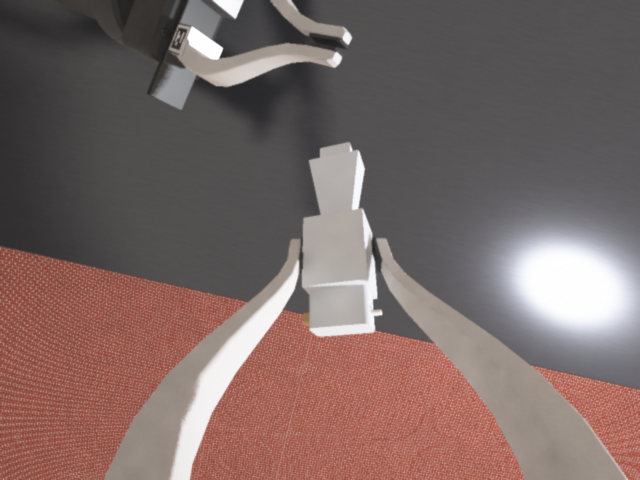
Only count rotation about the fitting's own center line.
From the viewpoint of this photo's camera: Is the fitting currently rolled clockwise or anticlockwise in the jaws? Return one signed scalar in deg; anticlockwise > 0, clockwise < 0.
16.6

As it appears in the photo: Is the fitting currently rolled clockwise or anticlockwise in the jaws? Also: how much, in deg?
anticlockwise, 16.6°

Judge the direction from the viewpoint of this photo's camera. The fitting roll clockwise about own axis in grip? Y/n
no
